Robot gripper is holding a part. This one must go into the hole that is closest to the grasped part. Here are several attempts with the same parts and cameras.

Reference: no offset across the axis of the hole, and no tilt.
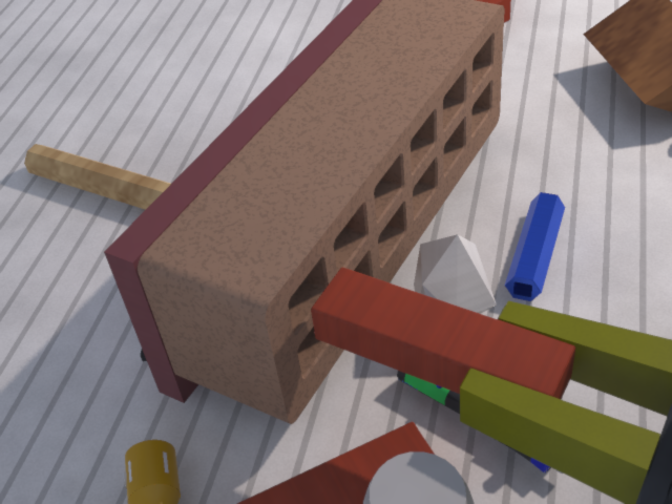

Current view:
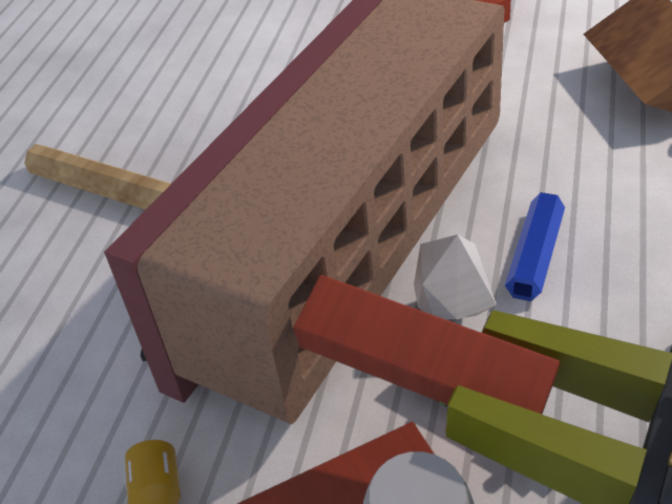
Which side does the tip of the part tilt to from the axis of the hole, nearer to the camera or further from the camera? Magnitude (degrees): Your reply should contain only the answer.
7 degrees nearer
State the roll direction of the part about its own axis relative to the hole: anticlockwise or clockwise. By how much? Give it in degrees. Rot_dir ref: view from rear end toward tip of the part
14 degrees anticlockwise
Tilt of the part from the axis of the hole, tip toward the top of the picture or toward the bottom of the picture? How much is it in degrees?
0 degrees

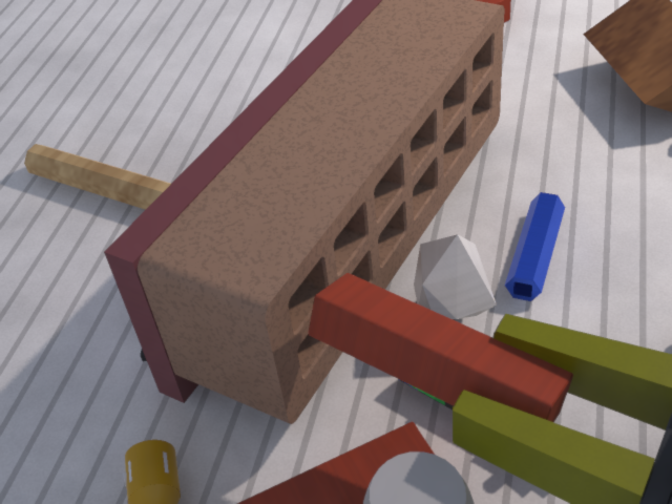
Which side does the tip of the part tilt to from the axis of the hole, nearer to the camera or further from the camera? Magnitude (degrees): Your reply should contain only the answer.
1 degree nearer
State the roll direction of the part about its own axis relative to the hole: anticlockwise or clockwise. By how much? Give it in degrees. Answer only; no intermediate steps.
21 degrees clockwise
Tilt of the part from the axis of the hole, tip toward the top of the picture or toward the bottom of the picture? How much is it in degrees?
5 degrees up

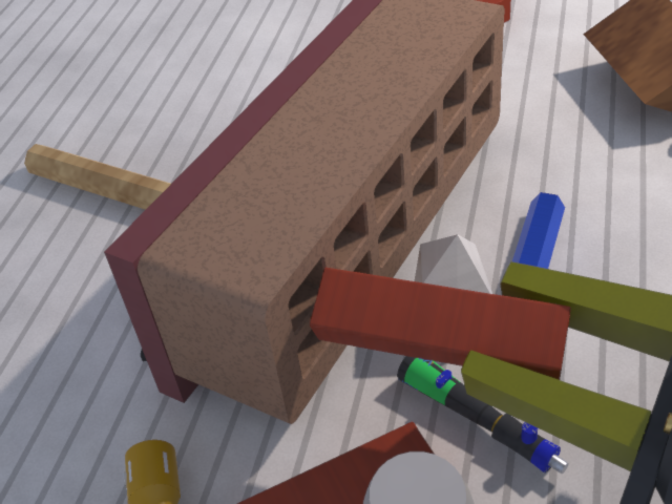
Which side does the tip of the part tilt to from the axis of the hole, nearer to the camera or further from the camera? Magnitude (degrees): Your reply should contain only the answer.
8 degrees nearer
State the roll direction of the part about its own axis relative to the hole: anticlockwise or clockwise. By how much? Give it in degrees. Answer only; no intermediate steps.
22 degrees anticlockwise
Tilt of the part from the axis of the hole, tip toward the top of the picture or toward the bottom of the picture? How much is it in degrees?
10 degrees down

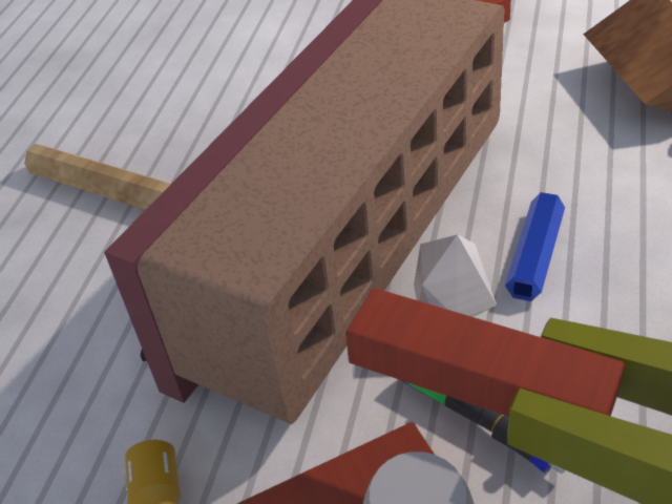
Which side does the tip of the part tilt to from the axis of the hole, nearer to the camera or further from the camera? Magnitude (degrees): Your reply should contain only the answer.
2 degrees nearer
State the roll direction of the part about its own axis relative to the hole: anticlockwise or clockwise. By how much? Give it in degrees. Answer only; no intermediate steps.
2 degrees clockwise
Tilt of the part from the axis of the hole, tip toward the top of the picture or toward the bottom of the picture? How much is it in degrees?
2 degrees down

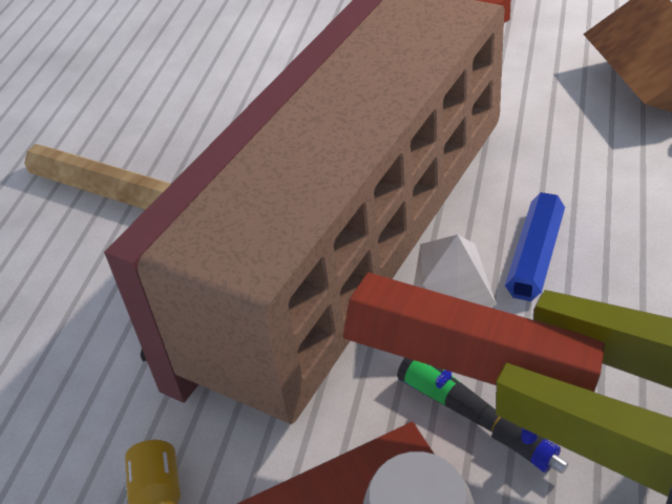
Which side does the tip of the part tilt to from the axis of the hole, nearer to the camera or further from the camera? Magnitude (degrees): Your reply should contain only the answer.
11 degrees nearer
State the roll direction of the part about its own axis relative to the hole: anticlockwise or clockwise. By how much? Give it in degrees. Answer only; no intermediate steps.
21 degrees clockwise
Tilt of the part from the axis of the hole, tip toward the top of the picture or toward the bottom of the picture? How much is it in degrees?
3 degrees down
